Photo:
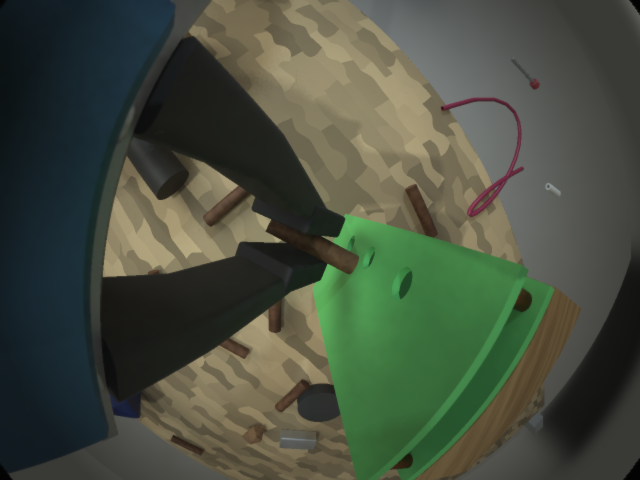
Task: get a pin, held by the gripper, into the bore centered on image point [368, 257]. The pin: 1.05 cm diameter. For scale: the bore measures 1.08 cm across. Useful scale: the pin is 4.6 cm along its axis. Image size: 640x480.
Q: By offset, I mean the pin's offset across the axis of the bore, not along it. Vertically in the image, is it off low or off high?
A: Low

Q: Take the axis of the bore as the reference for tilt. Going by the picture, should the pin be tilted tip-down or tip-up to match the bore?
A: tip-up

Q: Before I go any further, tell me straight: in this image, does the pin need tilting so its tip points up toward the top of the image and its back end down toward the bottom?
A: Yes

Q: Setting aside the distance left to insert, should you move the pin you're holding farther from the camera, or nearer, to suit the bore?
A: Nearer
